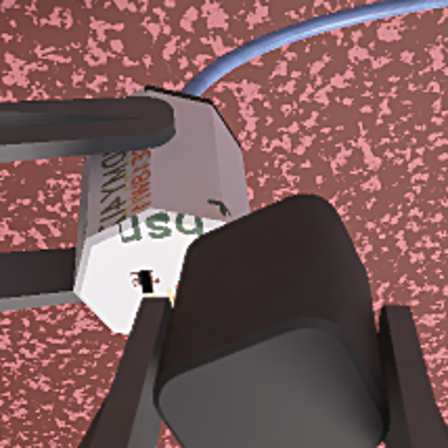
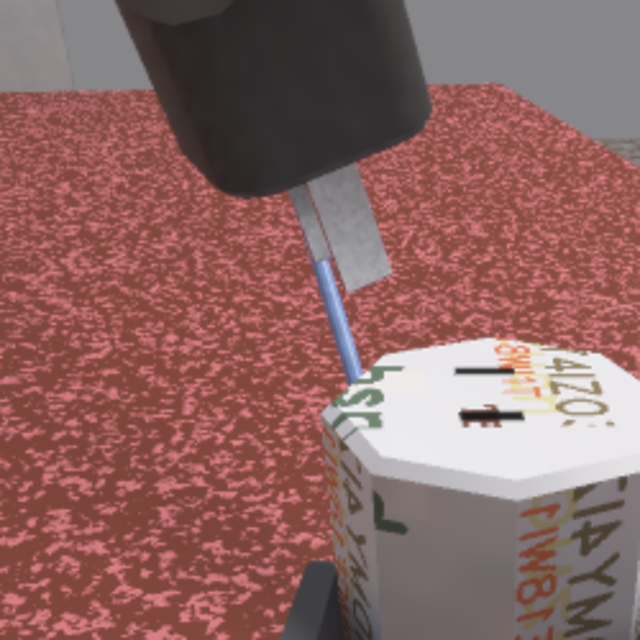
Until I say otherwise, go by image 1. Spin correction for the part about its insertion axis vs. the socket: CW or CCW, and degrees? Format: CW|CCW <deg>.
CW 22

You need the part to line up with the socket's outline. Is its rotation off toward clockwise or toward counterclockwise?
It's off toward counterclockwise.

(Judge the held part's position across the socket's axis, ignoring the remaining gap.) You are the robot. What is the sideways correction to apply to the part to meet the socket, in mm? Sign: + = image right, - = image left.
-23.1 mm

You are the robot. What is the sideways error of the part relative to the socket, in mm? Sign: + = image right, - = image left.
+23.1 mm

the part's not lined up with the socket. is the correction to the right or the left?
to the left

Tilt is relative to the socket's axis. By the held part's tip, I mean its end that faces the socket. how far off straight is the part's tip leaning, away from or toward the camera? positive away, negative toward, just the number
+15°

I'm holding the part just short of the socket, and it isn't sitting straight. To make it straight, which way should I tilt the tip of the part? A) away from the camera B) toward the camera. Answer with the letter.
B

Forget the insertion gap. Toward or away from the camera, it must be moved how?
Away from the camera

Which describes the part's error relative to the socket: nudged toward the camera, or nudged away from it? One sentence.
It's nudged toward the camera.

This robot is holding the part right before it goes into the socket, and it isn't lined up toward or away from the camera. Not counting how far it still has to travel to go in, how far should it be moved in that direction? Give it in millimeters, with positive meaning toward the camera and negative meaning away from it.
-17.0 mm

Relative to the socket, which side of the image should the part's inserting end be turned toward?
Left

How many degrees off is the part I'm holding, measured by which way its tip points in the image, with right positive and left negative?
7°

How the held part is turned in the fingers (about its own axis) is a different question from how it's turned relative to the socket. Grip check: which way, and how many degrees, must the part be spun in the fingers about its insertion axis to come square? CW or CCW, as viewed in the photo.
CW 28°

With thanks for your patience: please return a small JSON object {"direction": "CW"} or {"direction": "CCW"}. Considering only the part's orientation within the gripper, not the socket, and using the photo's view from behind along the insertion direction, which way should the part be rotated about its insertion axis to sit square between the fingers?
{"direction": "CW"}

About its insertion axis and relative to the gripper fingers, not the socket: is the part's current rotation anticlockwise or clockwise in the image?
anticlockwise
